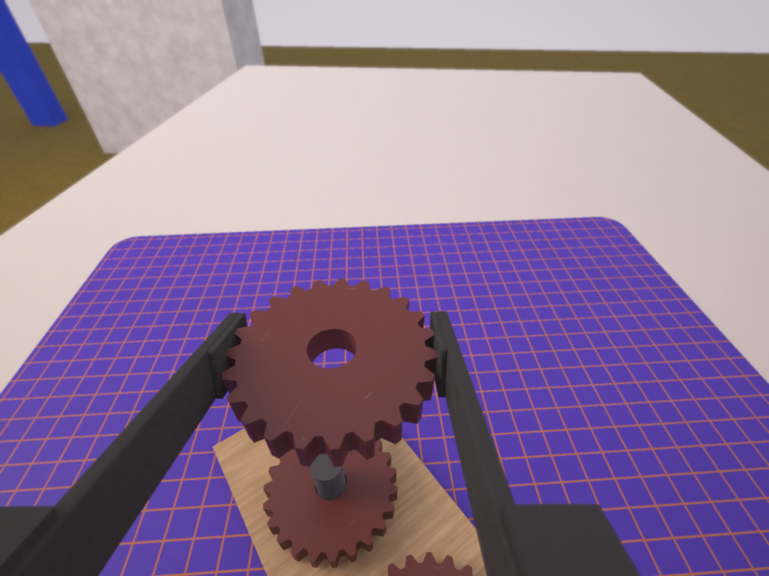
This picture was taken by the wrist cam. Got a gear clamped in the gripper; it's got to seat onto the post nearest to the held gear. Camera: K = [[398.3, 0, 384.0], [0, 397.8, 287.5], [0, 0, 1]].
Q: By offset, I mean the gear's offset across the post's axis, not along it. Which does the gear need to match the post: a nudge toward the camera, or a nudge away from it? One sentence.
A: It needs a nudge away from the camera.

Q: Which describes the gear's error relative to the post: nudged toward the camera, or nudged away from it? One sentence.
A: It's nudged toward the camera.

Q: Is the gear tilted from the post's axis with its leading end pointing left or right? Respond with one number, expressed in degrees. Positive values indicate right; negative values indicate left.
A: 0.1

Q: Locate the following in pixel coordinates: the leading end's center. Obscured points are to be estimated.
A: (334, 367)

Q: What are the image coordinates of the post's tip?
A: (326, 464)

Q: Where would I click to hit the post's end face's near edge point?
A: (328, 479)

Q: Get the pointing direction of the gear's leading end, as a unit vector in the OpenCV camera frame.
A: [0.01, 0.74, 0.67]

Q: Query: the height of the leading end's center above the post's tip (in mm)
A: 68 mm

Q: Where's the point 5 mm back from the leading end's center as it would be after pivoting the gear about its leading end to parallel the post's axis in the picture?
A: (333, 356)

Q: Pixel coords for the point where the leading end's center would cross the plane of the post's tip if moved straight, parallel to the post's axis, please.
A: (350, 466)
